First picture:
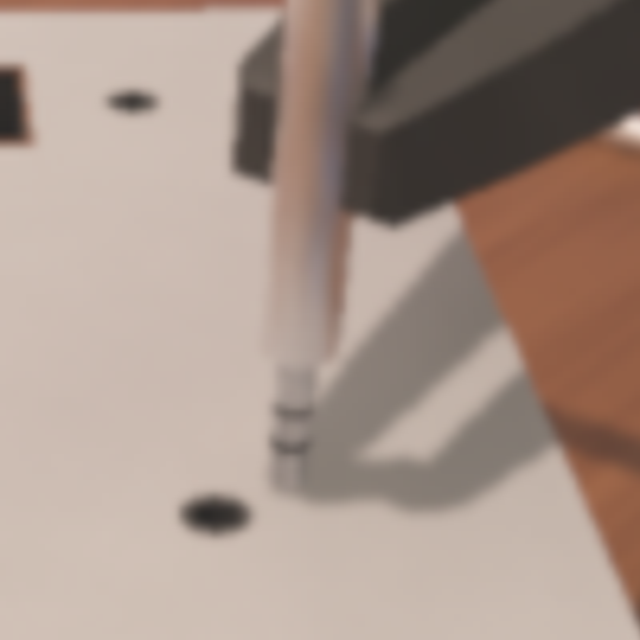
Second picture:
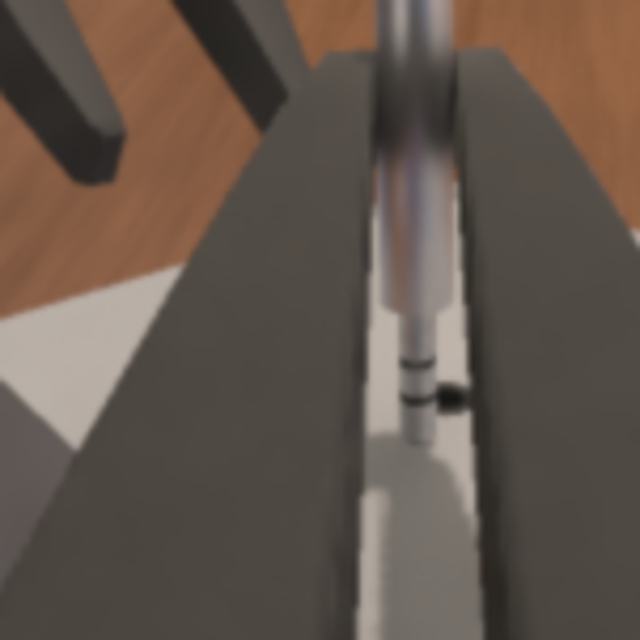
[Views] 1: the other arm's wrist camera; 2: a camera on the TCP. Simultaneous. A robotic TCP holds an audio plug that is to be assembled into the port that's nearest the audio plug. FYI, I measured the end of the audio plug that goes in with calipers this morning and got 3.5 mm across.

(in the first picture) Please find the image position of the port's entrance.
(215, 515)

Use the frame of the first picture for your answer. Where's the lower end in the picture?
(285, 482)

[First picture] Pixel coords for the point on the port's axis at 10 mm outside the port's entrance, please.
(218, 415)

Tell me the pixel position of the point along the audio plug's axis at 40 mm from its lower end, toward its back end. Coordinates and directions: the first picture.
(326, 62)

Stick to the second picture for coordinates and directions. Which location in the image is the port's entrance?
(444, 398)

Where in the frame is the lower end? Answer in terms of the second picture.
(418, 438)

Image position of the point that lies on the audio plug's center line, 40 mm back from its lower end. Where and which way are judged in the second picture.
(413, 26)

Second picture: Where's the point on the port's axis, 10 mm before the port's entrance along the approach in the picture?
(448, 303)

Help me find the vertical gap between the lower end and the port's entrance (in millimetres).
0.2 mm

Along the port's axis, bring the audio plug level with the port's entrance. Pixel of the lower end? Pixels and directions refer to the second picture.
(418, 440)

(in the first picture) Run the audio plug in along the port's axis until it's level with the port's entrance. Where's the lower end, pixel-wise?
(285, 484)

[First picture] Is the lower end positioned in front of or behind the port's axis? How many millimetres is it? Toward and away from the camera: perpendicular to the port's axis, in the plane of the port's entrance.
behind, 5.2 mm

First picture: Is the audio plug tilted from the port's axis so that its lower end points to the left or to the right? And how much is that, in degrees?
left, 2.3°

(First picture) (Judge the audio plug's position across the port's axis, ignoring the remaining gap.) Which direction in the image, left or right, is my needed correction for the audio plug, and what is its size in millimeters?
Left, 5.9 mm

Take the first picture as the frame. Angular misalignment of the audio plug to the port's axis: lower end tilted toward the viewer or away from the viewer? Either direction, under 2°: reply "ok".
ok

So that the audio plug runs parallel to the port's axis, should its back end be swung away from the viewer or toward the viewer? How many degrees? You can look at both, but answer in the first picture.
away, 1.3°

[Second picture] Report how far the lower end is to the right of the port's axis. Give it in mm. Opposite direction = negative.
-2.3

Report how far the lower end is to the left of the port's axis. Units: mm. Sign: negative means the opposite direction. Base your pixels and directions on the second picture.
2.3
